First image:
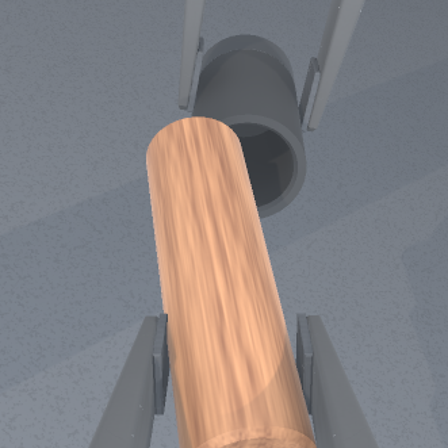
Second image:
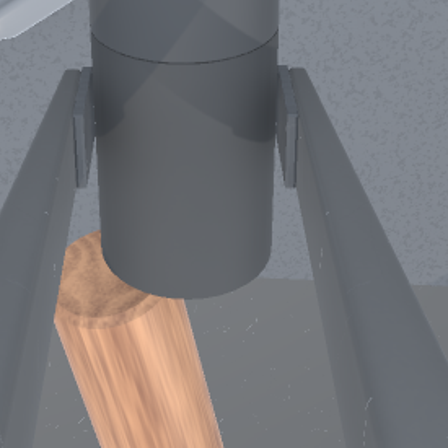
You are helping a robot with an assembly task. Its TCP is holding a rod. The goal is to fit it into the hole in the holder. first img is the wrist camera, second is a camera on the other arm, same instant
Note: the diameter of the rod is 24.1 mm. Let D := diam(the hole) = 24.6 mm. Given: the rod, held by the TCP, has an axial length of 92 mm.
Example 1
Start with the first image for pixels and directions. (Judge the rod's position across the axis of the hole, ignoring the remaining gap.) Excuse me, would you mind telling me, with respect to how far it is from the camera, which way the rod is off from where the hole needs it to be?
Too near the camera
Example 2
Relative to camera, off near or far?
Near
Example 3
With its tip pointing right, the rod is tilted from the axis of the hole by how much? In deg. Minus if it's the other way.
-9
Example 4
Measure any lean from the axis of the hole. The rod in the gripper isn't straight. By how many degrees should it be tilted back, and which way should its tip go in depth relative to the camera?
10°, tip away from the camera
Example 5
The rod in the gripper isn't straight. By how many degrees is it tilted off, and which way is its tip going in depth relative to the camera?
10°, tip toward the camera
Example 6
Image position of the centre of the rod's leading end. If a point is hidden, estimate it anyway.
(193, 153)
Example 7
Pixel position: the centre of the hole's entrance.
(246, 169)
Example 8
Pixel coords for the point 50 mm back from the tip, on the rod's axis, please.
(219, 298)
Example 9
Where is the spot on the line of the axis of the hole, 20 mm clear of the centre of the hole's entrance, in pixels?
(247, 209)
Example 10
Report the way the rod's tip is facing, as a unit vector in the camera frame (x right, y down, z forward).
[-0.12, -0.70, 0.71]
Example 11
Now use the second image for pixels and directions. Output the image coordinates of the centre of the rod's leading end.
(106, 270)
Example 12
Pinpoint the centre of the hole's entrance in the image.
(185, 242)
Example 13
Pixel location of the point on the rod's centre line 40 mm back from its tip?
(151, 407)
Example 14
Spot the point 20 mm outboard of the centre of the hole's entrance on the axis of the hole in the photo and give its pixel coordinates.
(186, 328)
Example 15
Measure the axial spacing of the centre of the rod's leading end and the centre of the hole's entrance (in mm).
3.4 mm
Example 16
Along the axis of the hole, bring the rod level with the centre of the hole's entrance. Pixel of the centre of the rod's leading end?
(106, 255)
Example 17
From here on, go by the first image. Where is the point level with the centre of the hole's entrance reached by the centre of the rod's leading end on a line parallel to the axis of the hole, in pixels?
(194, 147)
